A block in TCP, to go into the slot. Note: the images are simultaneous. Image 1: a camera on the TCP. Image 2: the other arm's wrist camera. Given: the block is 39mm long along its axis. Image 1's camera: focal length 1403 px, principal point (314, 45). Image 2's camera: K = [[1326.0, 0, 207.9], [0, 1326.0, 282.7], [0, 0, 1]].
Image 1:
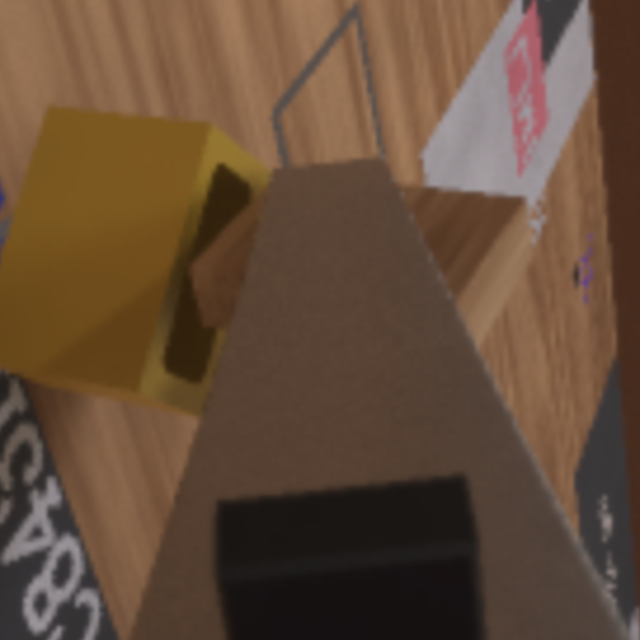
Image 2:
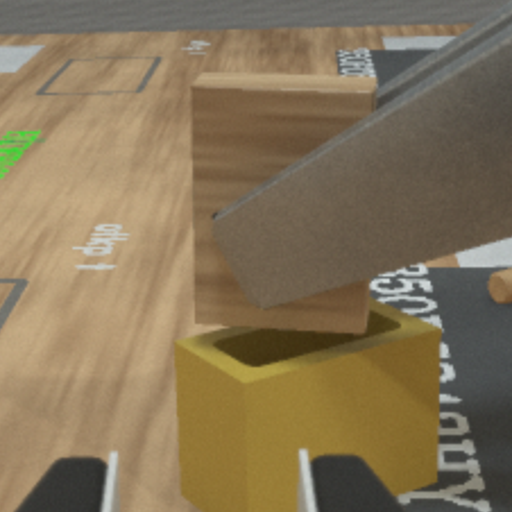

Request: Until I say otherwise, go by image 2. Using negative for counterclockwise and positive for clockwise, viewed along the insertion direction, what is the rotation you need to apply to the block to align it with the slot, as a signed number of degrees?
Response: -41.7°
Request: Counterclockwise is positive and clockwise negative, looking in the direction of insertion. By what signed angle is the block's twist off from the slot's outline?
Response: -41.7°
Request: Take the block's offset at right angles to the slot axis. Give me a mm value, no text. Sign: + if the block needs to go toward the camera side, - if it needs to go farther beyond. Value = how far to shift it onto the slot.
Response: -2.7
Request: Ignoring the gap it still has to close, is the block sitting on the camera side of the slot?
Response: Yes
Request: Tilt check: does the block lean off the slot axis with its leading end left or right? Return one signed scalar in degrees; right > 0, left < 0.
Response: -1.5
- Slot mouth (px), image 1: (209, 273)
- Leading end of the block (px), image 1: (243, 244)
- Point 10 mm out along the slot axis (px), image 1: (271, 283)
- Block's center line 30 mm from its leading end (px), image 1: (437, 271)
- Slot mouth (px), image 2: (307, 334)
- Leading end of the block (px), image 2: (282, 317)
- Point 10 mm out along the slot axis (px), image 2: (307, 276)
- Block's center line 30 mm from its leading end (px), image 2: (284, 136)
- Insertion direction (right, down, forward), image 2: [0.03, 0.94, 0.33]
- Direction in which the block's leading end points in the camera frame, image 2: [0.01, 0.93, 0.36]
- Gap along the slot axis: 0.41 cm
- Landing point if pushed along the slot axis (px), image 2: (283, 341)
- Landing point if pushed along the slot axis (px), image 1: (218, 241)
